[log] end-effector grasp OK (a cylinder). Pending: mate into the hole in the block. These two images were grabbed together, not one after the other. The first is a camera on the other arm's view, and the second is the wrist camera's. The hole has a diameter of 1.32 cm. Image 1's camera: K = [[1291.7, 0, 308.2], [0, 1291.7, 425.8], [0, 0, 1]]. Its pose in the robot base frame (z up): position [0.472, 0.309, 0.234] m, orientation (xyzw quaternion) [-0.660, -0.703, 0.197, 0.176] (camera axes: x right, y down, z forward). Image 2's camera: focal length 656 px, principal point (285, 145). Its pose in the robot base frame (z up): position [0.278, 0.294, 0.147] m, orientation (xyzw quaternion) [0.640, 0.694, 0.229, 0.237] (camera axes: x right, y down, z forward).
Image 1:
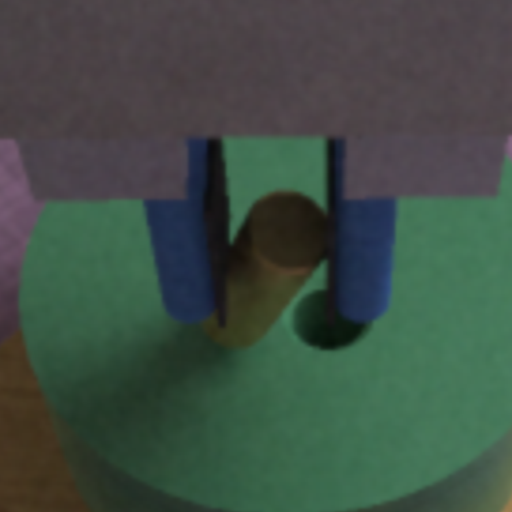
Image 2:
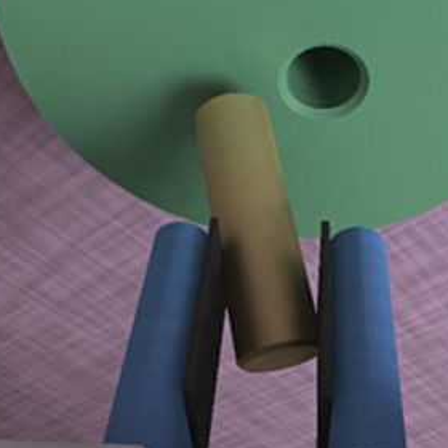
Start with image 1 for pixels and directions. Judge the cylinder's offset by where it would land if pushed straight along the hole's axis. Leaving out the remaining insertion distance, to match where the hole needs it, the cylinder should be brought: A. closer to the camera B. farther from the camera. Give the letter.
B

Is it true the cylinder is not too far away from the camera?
Yes

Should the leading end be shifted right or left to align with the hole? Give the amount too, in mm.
16.1 mm right

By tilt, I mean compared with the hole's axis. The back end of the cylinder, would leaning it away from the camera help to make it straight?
Yes

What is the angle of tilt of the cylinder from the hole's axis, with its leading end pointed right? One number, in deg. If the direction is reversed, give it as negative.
-13.1

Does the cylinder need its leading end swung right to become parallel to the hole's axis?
yes
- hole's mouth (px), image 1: (328, 314)
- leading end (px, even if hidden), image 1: (234, 314)
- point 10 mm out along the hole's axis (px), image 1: (328, 279)
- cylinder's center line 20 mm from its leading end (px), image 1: (257, 279)
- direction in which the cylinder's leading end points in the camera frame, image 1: [-0.23, 0.19, 0.95]
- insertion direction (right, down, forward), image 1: [0.01, 0.51, 0.86]
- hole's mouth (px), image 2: (323, 82)
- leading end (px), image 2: (230, 112)
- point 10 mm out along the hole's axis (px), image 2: (324, 116)
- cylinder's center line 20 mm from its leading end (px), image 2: (251, 214)
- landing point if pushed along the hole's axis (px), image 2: (233, 96)
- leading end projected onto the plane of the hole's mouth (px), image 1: (236, 330)

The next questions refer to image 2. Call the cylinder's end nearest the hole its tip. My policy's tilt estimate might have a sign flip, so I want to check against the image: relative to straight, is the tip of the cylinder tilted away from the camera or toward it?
The tip is tilted toward the camera.

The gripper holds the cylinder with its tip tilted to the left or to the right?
The tip is tilted to the left.
